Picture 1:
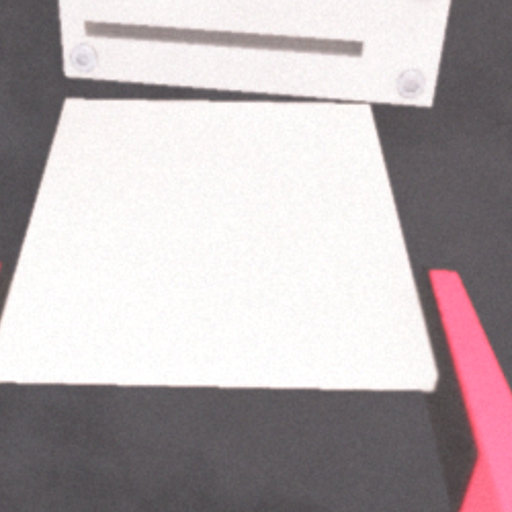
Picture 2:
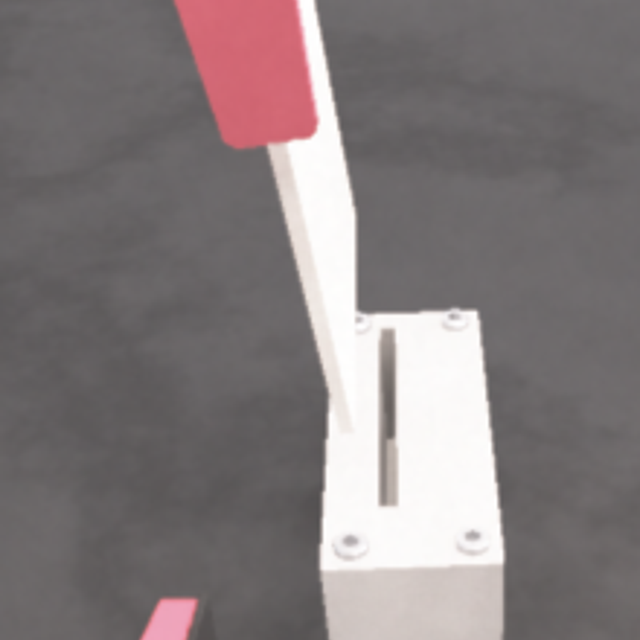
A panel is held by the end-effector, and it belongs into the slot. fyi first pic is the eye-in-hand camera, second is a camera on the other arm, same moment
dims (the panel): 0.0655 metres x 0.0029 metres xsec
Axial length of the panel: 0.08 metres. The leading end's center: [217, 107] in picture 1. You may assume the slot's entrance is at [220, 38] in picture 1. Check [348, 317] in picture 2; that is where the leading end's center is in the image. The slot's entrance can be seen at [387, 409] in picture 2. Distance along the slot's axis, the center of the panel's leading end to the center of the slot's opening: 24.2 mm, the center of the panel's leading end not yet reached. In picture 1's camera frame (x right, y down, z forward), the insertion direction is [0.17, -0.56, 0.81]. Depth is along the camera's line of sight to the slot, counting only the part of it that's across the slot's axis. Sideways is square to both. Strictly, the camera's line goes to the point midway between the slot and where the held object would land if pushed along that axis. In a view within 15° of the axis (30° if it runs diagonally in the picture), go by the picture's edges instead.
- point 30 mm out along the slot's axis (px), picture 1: [198, 87]
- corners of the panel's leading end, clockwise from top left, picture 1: [66, 99], [368, 104], [367, 115], [67, 110]
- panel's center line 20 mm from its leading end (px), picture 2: [329, 232]
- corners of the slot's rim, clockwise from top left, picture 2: [378, 327], [396, 326], [398, 507], [378, 507]
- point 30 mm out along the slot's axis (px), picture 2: [379, 282]
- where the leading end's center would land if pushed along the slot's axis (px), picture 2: [356, 418]
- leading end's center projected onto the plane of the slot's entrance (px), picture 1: [232, 66]

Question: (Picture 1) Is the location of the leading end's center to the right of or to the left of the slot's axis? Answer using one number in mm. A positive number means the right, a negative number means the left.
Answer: 5

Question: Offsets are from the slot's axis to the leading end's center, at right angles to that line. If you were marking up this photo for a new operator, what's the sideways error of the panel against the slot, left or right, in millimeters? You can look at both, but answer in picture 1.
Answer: Right, 5 mm

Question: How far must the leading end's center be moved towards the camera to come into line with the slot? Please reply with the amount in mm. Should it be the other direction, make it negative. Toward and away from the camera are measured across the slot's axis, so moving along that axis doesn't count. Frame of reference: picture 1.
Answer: 5

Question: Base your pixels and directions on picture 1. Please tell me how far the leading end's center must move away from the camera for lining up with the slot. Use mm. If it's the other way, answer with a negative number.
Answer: -5

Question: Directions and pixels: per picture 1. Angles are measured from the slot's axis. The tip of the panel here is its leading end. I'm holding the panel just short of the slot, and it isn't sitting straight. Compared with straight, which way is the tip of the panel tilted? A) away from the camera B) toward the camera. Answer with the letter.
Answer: B

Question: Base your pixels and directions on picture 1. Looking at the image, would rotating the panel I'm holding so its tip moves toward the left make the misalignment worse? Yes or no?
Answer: Yes

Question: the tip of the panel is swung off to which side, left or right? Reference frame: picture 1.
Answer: left

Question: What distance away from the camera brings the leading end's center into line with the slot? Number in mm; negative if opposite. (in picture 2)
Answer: 3

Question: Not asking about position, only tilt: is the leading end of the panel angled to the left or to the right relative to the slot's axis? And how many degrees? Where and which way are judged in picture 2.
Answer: 6 deg right
